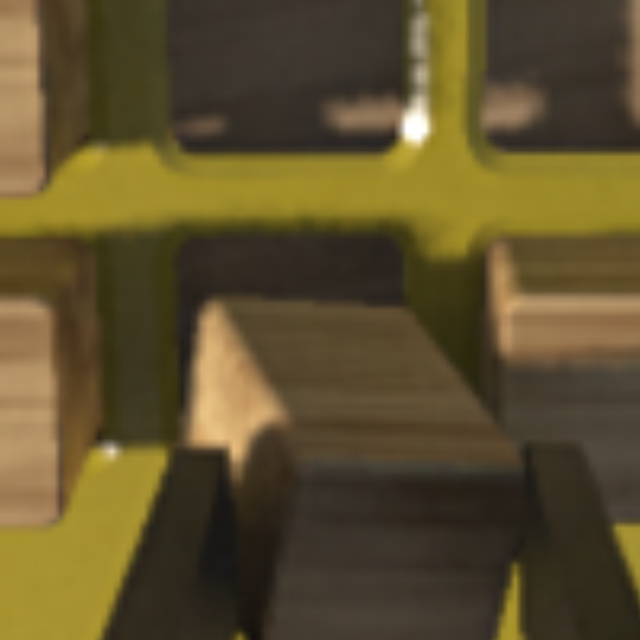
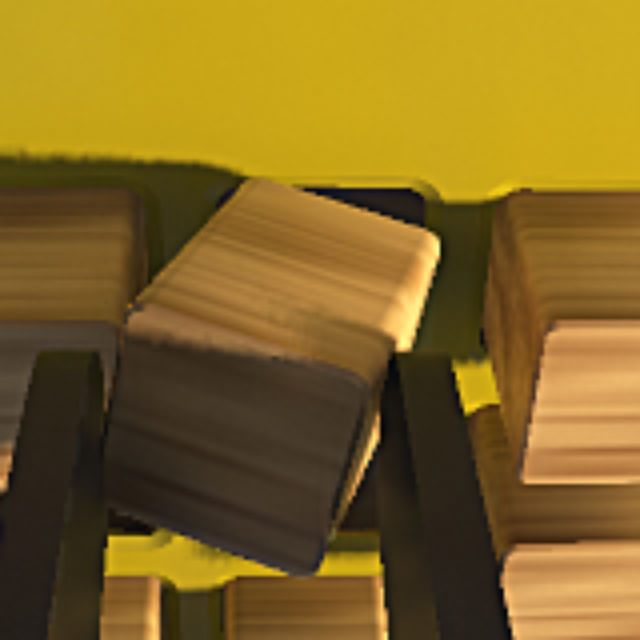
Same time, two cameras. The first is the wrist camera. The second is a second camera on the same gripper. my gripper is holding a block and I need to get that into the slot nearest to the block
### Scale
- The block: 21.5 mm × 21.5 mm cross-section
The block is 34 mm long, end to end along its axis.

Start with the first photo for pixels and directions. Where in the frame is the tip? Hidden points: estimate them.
(291, 401)
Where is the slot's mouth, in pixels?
(290, 349)
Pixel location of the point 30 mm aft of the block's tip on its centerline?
(385, 557)
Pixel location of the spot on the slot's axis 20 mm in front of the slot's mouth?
(282, 405)
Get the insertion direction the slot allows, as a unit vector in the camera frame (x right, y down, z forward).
[0.00, -0.26, 0.96]
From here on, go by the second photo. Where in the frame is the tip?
(321, 293)
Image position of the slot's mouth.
(319, 279)
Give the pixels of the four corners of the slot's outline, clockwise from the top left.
(216, 191), (428, 192), (413, 359), (218, 359)
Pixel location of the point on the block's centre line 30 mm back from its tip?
(235, 428)
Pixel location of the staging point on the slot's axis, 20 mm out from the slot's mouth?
(328, 394)
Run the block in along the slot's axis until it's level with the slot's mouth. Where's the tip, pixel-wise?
(318, 254)
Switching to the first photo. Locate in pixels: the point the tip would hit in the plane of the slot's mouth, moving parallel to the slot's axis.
(293, 381)
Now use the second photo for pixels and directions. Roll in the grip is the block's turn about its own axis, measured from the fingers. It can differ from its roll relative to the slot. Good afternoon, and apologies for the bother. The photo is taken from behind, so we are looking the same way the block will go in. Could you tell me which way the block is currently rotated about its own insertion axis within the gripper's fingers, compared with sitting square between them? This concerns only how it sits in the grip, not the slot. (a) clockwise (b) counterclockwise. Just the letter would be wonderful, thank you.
a
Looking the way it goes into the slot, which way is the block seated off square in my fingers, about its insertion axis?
Clockwise
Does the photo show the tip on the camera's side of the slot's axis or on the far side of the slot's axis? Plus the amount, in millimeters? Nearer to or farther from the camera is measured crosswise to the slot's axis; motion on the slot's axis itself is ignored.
Camera's side, 3.3 mm
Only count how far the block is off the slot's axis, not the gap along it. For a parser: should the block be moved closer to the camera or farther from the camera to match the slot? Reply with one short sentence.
It should be moved farther from the camera.
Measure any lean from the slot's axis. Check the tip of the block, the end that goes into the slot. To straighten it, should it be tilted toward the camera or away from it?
Toward the camera
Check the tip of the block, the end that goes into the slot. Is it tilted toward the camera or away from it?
Away from it
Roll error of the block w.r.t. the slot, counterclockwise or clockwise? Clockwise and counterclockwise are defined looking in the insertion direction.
Clockwise
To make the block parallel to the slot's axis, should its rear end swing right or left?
Right
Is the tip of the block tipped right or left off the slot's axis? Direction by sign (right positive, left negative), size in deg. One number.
+16
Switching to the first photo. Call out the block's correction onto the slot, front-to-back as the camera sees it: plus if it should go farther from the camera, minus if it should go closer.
-3.2 mm
